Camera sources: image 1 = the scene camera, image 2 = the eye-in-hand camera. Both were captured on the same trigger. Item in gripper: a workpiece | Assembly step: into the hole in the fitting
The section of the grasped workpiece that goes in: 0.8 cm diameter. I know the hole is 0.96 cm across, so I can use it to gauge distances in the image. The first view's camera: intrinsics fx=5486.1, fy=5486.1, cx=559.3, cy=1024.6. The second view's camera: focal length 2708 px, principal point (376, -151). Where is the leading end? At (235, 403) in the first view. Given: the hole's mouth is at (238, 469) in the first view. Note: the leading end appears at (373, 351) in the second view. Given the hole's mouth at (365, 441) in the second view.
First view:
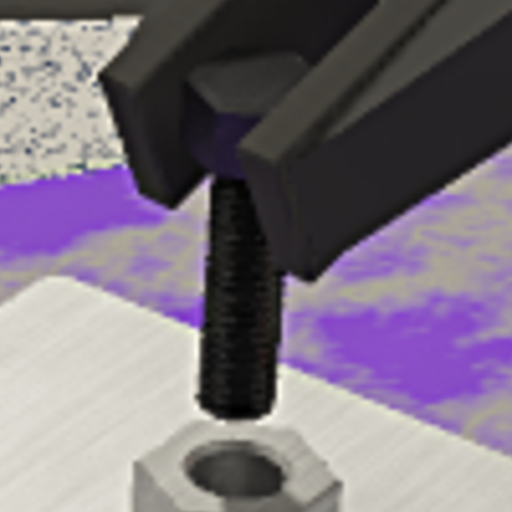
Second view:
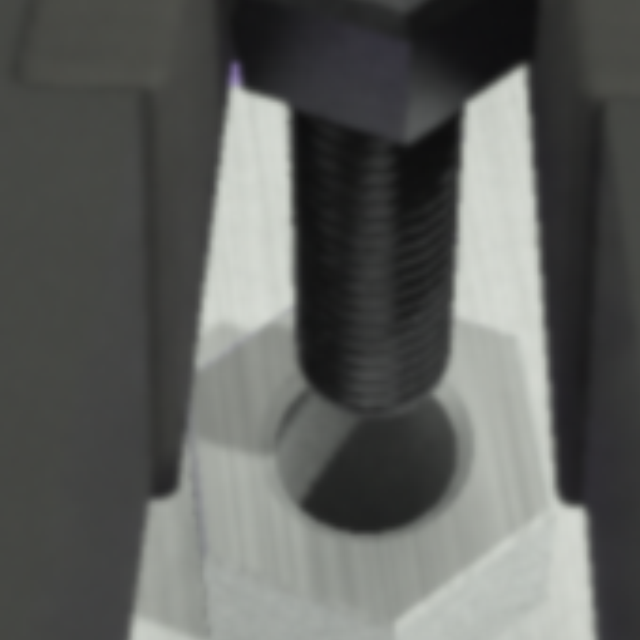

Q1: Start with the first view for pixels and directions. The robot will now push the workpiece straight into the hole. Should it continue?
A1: No. Shift the workpiece 0.8 mm to the right. Then slide it straight in.

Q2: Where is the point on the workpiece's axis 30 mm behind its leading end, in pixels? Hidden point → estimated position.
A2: (255, 131)

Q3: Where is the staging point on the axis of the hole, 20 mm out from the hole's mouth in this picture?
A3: (251, 293)

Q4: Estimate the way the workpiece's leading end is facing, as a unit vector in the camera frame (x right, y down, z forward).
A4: [-0.10, 0.79, 0.60]

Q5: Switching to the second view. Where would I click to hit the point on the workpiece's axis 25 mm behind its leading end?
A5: (377, 50)

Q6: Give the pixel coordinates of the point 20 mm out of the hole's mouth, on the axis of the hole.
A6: (367, 229)

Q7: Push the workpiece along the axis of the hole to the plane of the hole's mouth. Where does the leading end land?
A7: (372, 428)

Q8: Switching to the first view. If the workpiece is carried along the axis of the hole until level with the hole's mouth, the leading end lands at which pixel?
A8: (230, 470)
